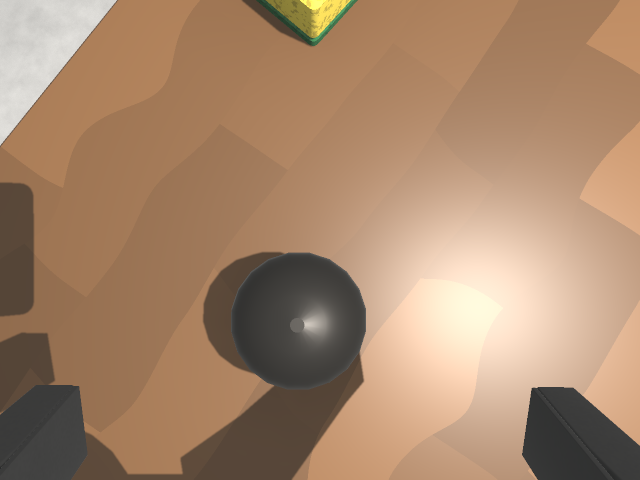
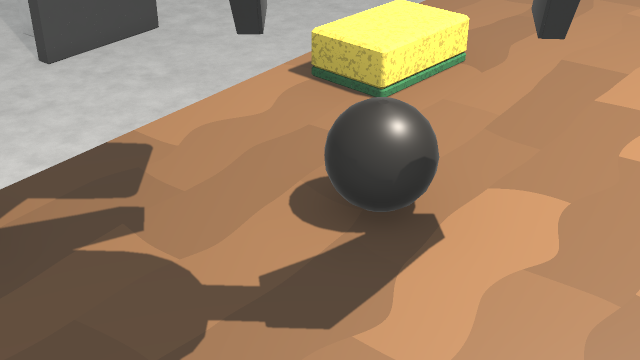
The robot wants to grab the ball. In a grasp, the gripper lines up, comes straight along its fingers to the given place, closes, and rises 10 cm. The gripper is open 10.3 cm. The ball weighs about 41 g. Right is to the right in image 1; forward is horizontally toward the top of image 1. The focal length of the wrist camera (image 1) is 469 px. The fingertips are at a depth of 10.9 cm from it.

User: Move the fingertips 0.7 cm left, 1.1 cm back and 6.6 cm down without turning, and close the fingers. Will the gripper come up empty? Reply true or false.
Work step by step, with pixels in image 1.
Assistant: Open fingertips: [149, 399] and [428, 400]
Their height above the table: 2.6 cm
Way in: clear.
The fingers overlap it by 0.7 cm from their tips.
They only catch its edge, so the first finger pushes it aside.
Answer: true
